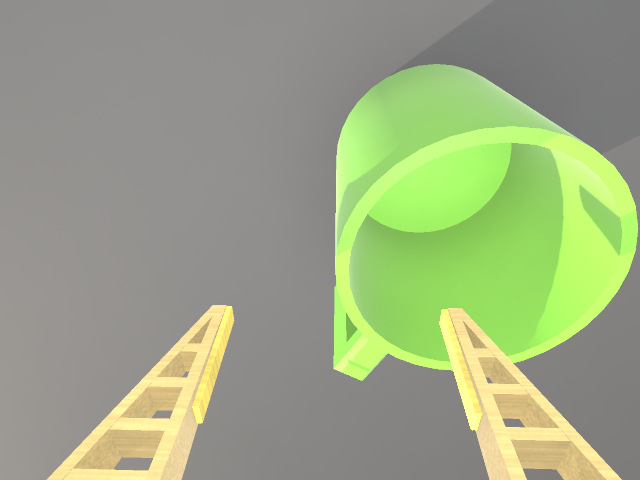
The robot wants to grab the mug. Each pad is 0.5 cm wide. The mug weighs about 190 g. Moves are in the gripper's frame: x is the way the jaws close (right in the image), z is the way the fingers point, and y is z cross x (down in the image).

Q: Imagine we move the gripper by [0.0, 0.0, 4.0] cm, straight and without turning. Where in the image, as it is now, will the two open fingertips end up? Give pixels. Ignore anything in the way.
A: [257, 237] and [416, 238]

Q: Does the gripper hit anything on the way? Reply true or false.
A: false

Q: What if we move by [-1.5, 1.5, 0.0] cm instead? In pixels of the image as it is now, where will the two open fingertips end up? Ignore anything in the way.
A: [187, 350] and [379, 354]

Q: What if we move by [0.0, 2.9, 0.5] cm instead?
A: [247, 371] and [424, 375]
